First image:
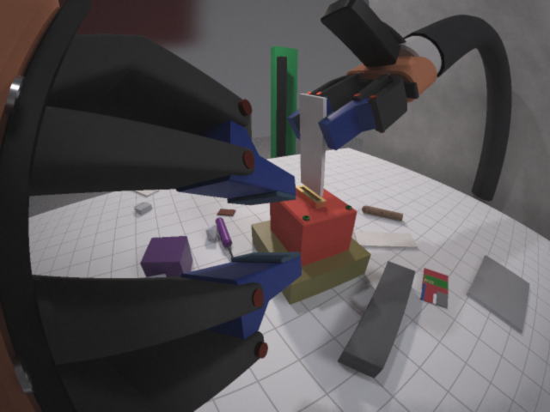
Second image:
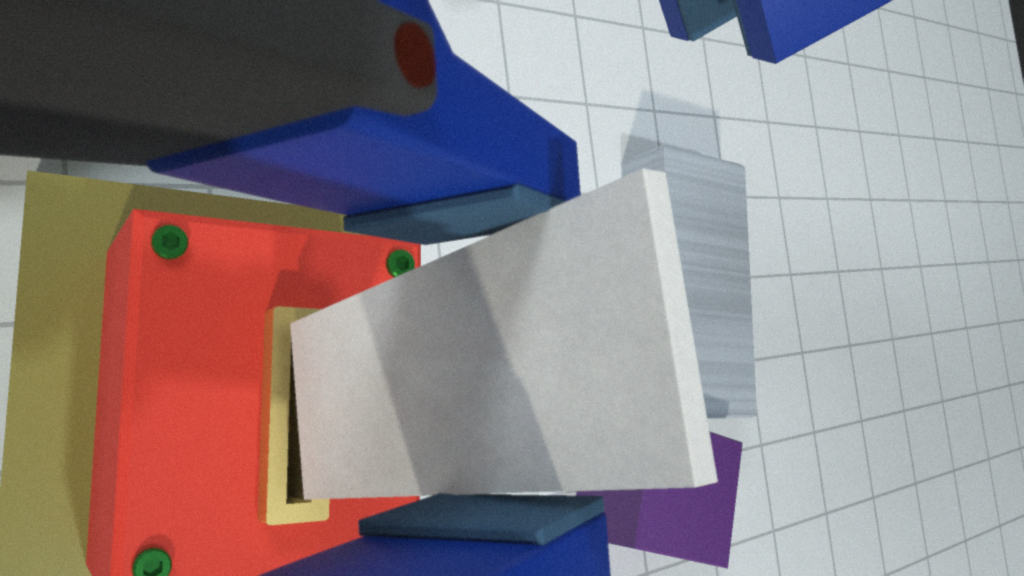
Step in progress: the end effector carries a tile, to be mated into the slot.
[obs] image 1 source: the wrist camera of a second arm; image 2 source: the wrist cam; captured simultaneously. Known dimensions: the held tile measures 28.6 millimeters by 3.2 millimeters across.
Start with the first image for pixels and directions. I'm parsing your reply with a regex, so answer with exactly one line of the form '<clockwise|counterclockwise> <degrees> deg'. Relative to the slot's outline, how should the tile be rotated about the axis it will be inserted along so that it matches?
clockwise 5 deg
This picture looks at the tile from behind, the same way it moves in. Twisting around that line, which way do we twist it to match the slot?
Clockwise.
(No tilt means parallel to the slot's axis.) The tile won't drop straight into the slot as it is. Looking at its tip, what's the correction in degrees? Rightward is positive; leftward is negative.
-2°
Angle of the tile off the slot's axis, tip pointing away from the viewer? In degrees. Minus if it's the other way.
8
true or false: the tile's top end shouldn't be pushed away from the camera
false
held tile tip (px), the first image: (311, 188)
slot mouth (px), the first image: (309, 193)
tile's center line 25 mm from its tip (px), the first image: (312, 162)
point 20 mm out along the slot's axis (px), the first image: (311, 171)
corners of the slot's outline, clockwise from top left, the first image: (299, 187), (303, 186), (321, 199), (317, 200)
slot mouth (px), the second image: (301, 413)
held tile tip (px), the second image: (305, 409)
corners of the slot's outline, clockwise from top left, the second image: (291, 325), (315, 326), (311, 502), (286, 504)
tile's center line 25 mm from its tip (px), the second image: (381, 391)
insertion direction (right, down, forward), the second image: [-0.54, 0.14, 0.83]
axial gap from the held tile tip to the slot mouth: 4.3 mm
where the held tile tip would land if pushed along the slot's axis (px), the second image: (297, 409)
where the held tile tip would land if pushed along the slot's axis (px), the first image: (311, 193)
